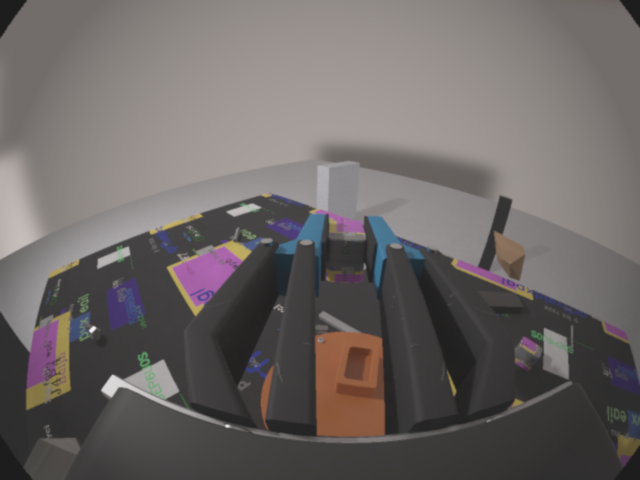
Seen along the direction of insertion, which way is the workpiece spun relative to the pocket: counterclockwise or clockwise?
It's spun counterclockwise.

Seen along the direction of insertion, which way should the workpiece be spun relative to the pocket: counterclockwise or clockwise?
It should be spun clockwise.

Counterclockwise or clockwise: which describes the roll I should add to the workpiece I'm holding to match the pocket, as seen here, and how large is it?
Clockwise, 9°.

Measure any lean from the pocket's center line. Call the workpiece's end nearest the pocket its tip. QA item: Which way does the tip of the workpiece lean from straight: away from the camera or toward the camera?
The tip leans 4° toward the camera.

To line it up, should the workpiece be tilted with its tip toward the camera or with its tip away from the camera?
Tilt it 4° with its tip away from the camera.

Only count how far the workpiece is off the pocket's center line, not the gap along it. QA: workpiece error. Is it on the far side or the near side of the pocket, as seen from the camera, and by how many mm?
Far side, 5.3 mm

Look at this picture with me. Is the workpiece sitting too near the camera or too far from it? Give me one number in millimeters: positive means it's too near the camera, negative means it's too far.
-5.3 mm

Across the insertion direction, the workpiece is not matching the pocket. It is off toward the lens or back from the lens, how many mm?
Back from the lens, 5.3 mm.

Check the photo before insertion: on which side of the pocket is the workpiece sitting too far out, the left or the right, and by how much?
The left, 19.6 mm
